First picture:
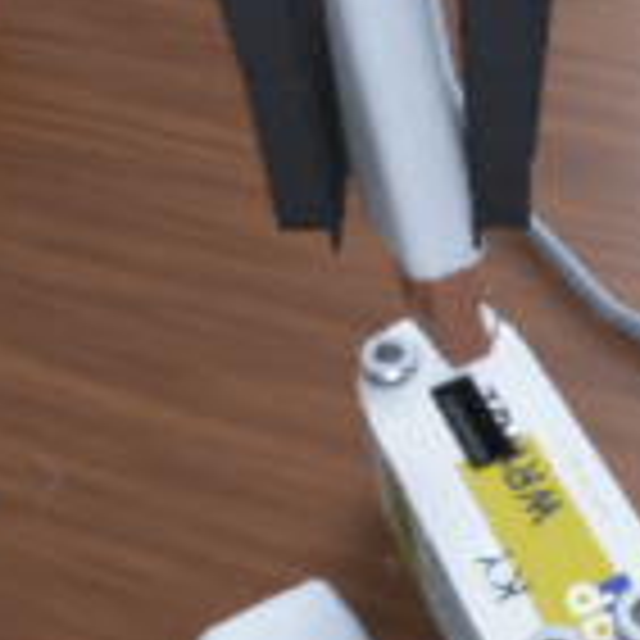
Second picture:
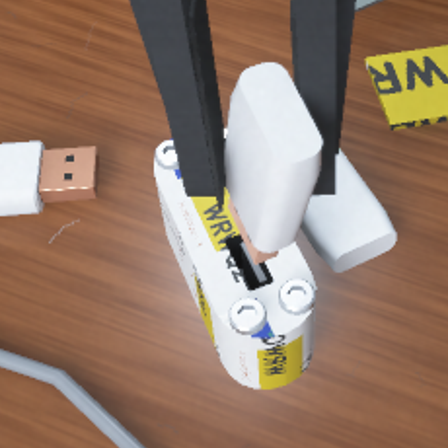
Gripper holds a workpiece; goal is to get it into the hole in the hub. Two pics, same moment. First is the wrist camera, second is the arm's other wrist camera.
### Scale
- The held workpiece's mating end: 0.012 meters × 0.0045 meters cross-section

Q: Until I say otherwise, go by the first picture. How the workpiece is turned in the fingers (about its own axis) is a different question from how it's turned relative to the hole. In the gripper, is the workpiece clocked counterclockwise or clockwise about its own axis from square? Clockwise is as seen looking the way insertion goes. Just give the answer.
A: counterclockwise
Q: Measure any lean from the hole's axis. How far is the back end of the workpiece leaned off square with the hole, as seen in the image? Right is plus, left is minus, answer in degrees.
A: -6°
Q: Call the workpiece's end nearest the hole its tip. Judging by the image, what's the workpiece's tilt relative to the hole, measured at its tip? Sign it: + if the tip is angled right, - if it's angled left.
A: 6°
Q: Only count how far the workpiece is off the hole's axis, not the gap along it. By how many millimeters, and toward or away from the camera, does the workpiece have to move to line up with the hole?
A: 2 mm toward the camera.
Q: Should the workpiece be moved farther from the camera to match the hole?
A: No
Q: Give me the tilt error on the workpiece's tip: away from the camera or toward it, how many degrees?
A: Toward the camera, 14°
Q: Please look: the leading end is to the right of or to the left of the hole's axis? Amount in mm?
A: left, 1 mm
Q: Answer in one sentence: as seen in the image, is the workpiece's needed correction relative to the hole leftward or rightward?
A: Its needed correction is rightward.
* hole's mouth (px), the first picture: (471, 420)
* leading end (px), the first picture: (450, 337)
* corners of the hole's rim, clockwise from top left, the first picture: (425, 388), (469, 371), (519, 453), (473, 473)
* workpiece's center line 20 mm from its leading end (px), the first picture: (405, 166)
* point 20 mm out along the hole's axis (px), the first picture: (454, 289)
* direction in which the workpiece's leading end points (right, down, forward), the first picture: [0.19, 0.87, 0.46]
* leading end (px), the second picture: (252, 231)
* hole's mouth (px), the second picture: (248, 260)
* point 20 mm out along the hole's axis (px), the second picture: (244, 195)
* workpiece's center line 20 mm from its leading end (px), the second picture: (263, 183)
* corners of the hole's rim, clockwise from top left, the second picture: (223, 239), (248, 230), (275, 282), (248, 292)
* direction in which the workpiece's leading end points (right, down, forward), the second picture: [-0.17, 0.44, 0.88]
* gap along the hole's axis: 12 mm
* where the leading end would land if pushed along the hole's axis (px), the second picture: (255, 267)
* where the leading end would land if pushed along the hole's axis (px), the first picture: (460, 410)
